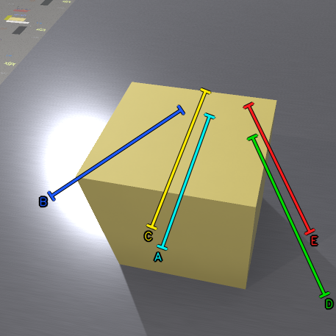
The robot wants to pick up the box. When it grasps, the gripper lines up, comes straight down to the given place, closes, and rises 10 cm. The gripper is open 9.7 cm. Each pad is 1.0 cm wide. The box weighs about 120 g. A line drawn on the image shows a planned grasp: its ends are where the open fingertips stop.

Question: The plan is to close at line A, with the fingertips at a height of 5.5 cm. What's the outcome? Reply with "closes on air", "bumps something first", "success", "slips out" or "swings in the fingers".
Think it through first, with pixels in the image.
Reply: Open fingertips: (162, 247) and (209, 116)
Way in: clear.
The fingers overlap it by 2.8 cm from their tips.
Width at the pads: 7.1 cm
Once gripped, the pads press on it head-on.
Weight: about 120 g
Center of mass: (190, 189), 0.3 cm horizontally from the middle of where it's gripped
The pads can hold that.
Answer: success
